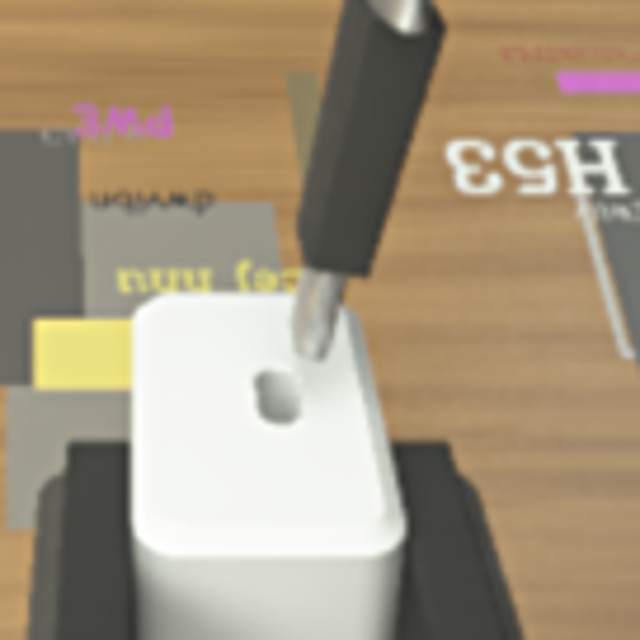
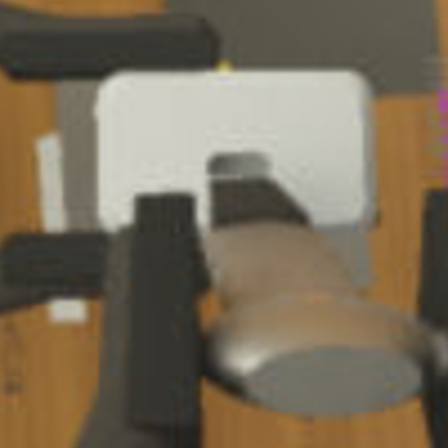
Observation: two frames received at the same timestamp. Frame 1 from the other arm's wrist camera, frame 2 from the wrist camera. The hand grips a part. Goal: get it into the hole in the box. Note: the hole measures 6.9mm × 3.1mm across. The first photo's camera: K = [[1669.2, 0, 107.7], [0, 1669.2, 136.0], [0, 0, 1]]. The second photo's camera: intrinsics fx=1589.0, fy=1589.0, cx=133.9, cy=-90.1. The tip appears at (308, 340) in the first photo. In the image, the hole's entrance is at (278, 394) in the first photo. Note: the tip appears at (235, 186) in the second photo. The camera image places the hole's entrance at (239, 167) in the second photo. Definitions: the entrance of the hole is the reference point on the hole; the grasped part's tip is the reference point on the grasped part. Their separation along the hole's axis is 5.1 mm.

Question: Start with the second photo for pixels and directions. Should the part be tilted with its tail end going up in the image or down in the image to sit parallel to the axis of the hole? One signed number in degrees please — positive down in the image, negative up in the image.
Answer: -10.5

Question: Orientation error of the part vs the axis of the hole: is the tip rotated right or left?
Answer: left

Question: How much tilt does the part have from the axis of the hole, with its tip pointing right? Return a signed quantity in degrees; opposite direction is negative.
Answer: -4.1

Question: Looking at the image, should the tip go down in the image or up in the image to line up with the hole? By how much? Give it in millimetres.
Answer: up, 1.8 mm

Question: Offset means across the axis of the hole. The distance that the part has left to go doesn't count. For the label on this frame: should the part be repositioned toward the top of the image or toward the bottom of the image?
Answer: Top

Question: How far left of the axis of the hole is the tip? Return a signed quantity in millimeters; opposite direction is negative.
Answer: 0.6
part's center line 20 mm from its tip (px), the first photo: (376, 76)
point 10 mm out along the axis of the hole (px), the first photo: (283, 275)
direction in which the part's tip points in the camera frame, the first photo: [-0.18, 0.90, 0.39]
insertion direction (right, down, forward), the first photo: [0.01, 0.89, 0.46]
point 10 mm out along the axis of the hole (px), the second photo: (242, 168)
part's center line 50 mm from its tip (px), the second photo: (305, 325)
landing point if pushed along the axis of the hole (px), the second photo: (233, 185)
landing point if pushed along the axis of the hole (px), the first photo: (304, 399)
